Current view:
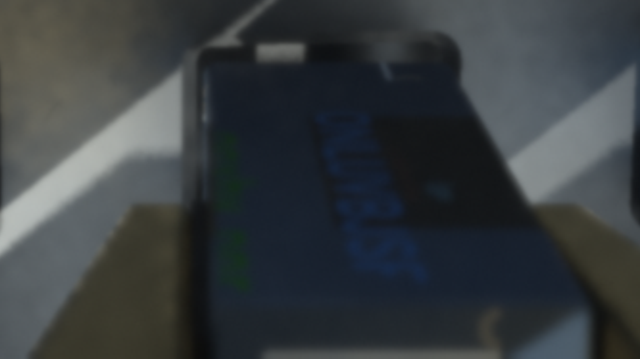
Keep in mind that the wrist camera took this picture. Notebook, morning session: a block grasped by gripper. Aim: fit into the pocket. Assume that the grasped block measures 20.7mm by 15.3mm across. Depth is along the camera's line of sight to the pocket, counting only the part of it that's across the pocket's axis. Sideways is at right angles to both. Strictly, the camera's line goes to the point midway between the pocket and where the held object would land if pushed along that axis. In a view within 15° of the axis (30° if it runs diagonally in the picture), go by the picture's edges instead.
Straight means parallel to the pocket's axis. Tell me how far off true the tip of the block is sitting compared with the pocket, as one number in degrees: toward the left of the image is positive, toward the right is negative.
-3.8°
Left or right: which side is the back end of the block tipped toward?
Left
